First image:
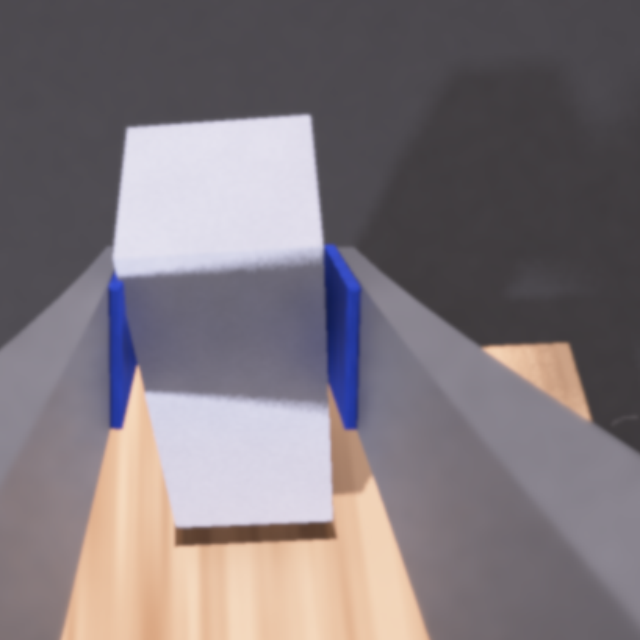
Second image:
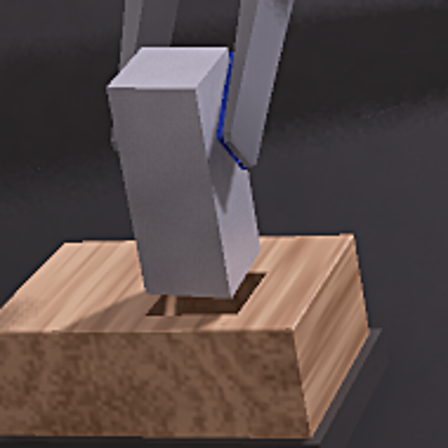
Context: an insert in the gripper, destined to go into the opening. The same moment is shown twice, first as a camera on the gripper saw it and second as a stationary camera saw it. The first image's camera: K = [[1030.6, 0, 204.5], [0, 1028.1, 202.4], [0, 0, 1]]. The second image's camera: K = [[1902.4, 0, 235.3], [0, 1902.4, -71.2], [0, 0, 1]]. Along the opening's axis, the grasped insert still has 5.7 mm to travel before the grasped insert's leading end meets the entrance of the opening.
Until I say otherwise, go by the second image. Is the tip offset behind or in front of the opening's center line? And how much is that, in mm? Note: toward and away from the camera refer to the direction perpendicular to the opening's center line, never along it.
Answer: 0.9 mm behind
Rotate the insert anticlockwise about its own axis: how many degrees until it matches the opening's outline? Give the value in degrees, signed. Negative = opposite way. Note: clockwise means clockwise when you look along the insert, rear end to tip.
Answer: 2
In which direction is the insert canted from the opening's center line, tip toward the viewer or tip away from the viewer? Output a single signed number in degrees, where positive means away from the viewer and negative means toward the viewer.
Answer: 7
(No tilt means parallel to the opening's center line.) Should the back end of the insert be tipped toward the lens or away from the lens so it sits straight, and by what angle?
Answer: Away from the lens, 7°
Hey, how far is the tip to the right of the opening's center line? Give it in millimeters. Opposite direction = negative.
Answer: 0.2
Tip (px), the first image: (252, 456)
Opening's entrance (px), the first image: (251, 467)
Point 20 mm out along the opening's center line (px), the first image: (249, 406)
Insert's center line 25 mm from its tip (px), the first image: (239, 357)
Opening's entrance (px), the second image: (207, 293)
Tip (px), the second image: (203, 271)
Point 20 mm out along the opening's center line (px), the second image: (194, 221)
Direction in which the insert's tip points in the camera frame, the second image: [0.15, 0.93, 0.34]
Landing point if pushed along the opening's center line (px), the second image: (207, 292)
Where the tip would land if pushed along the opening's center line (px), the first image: (252, 472)
